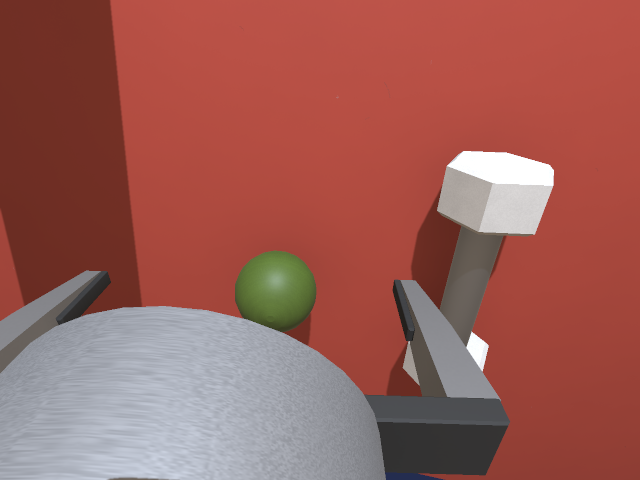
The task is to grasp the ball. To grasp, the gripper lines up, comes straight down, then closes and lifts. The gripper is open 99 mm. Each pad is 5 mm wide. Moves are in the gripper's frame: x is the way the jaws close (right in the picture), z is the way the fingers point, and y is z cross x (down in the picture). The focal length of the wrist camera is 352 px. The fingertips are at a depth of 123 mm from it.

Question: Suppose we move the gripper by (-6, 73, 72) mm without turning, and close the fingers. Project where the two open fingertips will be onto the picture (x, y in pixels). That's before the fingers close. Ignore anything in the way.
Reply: (193, 305) and (350, 310)

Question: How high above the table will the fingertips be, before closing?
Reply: 44 mm

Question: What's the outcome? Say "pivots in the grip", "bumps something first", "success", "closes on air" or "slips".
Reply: slips

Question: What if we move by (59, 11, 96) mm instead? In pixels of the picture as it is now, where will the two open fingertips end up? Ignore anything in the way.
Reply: (298, 201) and (462, 206)

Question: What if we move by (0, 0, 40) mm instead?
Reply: (157, 225) and (378, 231)

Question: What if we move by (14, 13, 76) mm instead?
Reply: (214, 218) and (392, 223)

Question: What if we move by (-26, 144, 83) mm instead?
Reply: (185, 369) and (316, 373)

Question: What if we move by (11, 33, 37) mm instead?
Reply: (190, 288) and (393, 294)

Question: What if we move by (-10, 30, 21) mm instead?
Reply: (130, 304) and (354, 310)

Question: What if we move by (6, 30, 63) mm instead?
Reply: (196, 255) and (377, 260)
